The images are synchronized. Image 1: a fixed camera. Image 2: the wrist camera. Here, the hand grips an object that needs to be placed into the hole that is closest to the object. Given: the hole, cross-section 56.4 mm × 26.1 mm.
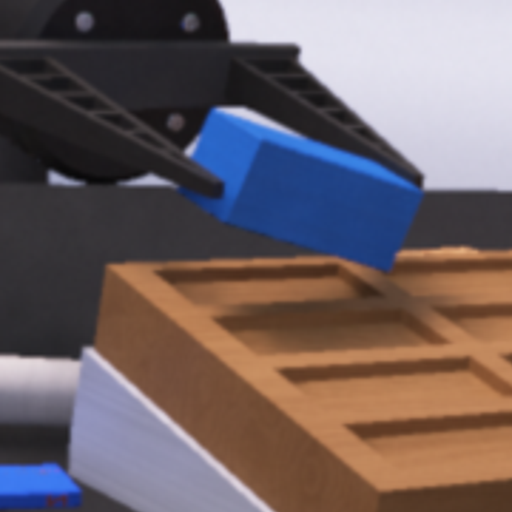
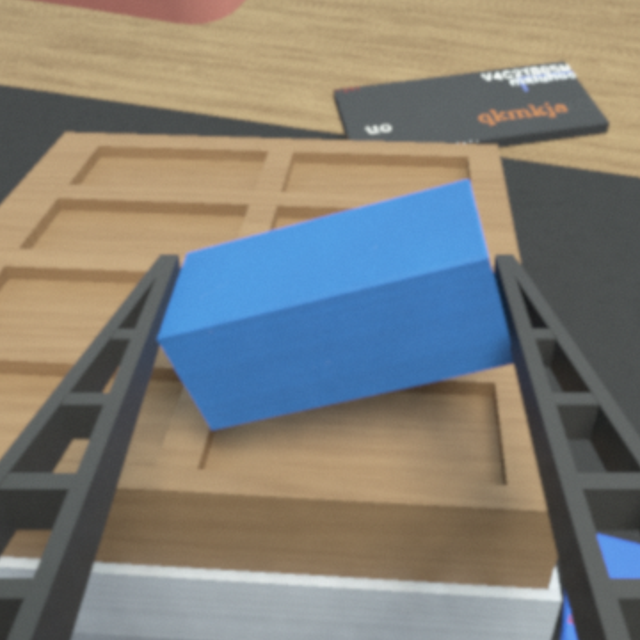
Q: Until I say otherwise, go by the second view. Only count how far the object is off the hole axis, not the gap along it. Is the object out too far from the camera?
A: Yes

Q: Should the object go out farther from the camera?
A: No

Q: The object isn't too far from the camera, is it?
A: Yes, it is.

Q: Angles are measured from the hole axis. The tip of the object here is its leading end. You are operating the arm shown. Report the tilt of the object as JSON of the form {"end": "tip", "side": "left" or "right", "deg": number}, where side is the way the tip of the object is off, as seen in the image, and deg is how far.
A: {"end": "tip", "side": "right", "deg": 17}

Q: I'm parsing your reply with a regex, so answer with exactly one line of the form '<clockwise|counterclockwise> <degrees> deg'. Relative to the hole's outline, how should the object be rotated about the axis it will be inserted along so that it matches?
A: clockwise 4 deg

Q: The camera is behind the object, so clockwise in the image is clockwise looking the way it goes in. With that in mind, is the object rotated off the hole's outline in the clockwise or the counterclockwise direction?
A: It's rotated off in the counterclockwise direction.

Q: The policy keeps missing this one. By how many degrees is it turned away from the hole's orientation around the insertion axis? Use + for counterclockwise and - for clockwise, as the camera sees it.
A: 4°

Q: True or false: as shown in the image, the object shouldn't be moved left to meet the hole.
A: False

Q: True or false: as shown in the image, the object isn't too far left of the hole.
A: True
